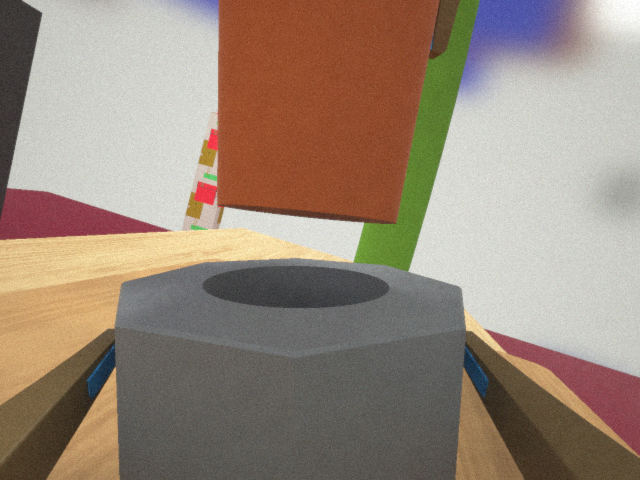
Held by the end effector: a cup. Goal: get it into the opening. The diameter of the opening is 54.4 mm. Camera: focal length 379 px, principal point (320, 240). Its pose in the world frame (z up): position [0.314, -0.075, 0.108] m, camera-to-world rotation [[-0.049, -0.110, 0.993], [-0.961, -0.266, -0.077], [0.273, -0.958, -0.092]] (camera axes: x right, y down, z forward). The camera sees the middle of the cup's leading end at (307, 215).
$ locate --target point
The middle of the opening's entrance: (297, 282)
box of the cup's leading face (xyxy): [217, 204, 395, 224]
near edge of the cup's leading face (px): (309, 211)
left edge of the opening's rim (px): (205, 280)
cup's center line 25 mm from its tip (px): (316, 127)
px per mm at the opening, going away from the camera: 0.7
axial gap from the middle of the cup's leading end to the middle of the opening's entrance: 2.02 cm
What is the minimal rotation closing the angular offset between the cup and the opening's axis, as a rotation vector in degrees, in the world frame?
[-5, -4, 1]
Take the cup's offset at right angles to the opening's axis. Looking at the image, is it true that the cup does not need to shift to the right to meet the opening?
Yes
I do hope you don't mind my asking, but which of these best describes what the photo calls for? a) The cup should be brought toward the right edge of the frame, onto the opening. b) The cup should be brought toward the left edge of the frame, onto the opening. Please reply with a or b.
b
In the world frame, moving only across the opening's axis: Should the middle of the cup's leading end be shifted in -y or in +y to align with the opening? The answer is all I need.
+y
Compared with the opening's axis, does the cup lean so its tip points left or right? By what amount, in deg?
4° left
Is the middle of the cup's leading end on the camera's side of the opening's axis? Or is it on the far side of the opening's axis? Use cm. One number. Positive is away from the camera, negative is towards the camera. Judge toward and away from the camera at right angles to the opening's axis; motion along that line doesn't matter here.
-0.32
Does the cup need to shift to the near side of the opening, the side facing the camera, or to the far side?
far
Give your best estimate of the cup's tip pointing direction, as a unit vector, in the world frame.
[-0.08, -0.17, -0.98]
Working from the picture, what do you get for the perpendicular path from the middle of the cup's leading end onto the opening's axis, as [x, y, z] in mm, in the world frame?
[3.2, 2.5, -0.6]
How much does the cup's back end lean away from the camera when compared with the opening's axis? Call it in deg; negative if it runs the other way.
5
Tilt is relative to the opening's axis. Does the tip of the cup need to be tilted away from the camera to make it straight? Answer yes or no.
yes
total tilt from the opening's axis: 6°
